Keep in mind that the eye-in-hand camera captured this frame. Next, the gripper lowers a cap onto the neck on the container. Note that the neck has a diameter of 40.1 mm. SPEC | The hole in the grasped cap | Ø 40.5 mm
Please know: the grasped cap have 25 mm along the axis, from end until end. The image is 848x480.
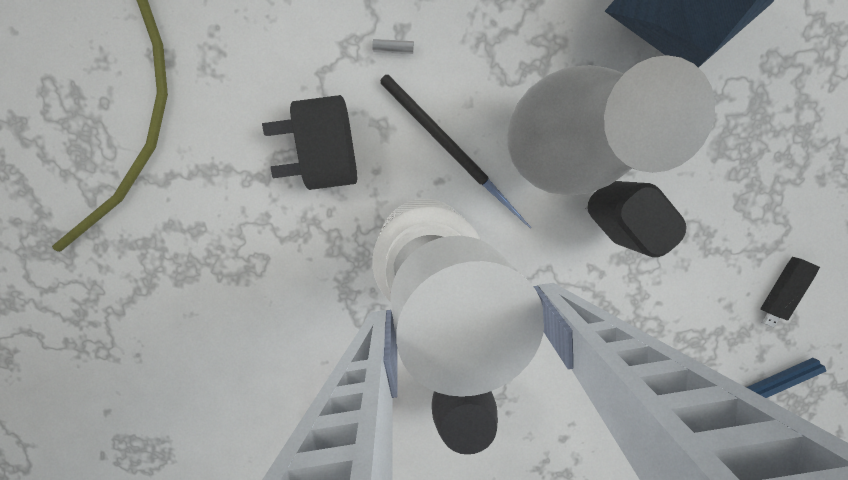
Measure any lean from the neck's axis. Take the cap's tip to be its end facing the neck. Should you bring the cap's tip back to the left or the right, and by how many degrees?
The right, 4°
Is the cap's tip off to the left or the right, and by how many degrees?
The left, 4°
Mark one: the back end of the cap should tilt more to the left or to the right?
left
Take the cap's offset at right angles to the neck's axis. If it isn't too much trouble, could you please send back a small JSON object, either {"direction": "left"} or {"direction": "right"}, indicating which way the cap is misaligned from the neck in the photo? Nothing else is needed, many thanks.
{"direction": "right"}
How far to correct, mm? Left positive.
5.7 mm
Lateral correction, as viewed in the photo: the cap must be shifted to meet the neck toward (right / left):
Left
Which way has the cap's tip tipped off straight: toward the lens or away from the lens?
Toward the lens, by 8°.
